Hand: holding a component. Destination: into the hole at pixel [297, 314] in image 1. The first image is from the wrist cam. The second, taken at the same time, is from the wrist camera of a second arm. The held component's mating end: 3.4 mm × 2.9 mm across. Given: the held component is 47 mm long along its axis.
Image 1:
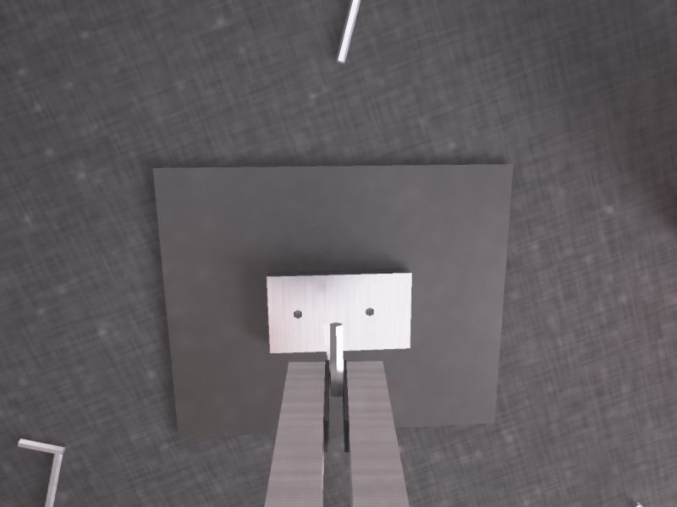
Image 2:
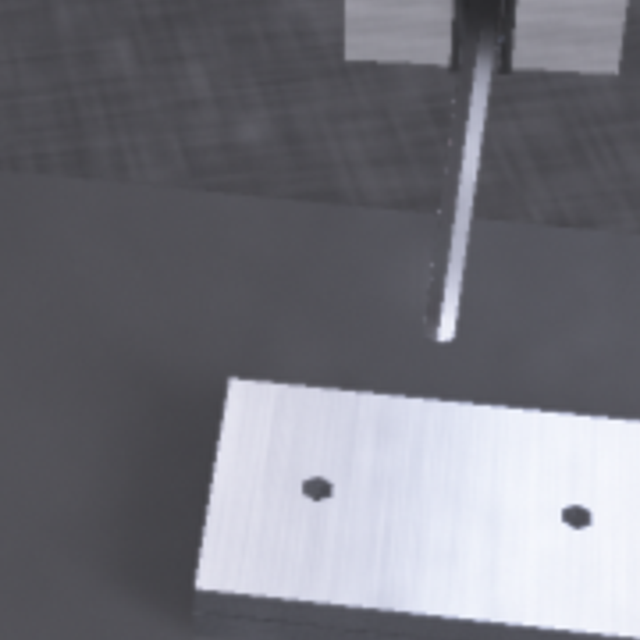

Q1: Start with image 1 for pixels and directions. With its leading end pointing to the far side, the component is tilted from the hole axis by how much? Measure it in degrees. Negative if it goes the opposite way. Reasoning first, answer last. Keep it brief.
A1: If it were straight, the component would be seen about 22° from end-on
It's seen about 19° from end-on
Its tail end leans 22 - 19 = 3° to the near side, so its leading end points to the far side
Answer: 3
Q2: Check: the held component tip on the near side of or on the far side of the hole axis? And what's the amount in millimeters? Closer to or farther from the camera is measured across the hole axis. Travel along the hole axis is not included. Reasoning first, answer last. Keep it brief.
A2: Image 1: leading end at (328, 327), hole at (297, 314)
Image 2: leading end at (438, 332), hole at (317, 488)
Let g be the gap along the axis, d the offset away from image 1's camera, and s the offset to the right in image 1
s ≈ 10.8 mm
In image 1 it looks 3.9 mm out along the axis: 0.34 g + 0.94 d - 0.08 s = 3.9
In image 2 it looks 16.8 mm out along the axis: 0.68 g - 0.73 d - 0.02 s = 16.8
Solving: g = 21.9 mm, d = -2.9 mm
Answer: near side, 2.9 mm
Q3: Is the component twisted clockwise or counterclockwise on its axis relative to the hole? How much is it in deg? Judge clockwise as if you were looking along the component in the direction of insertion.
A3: Unclear from this view: somewhere between 24° clockwise and 4° counterclockwise. I'd look again from closer, or from another side.
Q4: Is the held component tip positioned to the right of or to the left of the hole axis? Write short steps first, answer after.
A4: Leading end at (328, 327), hole at (297, 314)
Gap along the axis ≈ 22.0 mm
Pushed straight in, it lands at (325, 306)
Its miss has a component of 27.9 px right
Scale that way ≈ 2.59 px/mm
Offset = 27.9 / 2.59 = 10.8 mm
Answer: right
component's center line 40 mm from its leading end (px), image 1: (335, 378)
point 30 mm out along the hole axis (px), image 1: (296, 346)
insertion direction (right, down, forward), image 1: [-0.07, -0.21, 0.97]
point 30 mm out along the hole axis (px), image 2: (335, 282)
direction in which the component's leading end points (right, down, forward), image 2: [-0.04, 0.69, 0.72]
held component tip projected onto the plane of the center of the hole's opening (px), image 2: (418, 479)
